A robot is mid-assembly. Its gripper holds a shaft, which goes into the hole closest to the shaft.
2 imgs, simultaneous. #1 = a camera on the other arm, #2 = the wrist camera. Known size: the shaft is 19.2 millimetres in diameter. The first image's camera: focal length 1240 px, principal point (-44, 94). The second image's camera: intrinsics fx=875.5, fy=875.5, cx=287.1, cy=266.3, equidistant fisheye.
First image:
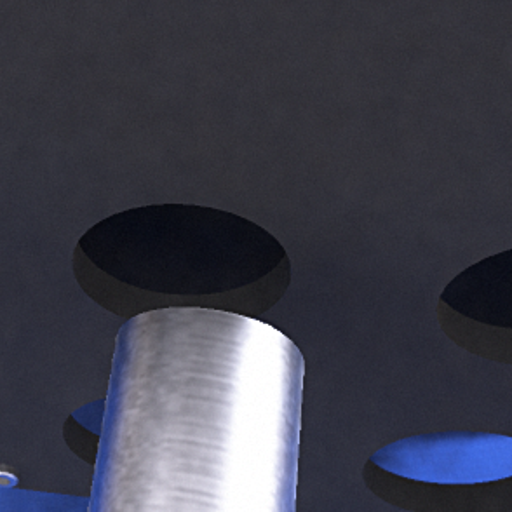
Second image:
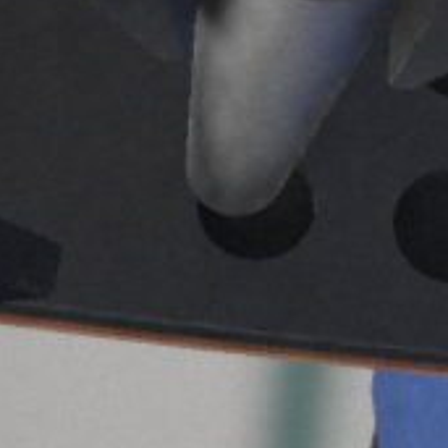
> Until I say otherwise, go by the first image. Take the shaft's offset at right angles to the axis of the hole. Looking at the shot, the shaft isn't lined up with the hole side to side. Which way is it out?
Right

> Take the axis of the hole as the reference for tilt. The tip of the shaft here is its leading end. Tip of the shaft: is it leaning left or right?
Right.

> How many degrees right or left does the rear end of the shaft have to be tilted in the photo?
5° right.

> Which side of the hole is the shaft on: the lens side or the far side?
the lens side

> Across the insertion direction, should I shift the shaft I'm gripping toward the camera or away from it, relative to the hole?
I should shift it away from the camera.

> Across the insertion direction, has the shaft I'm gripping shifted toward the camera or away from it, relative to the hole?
It has shifted toward the camera.

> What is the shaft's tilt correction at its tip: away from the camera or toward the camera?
The tip needs 5° away from the camera.

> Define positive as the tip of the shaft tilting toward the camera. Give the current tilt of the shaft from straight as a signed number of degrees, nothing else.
5

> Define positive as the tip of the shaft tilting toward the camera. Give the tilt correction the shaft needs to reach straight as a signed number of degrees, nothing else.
-5
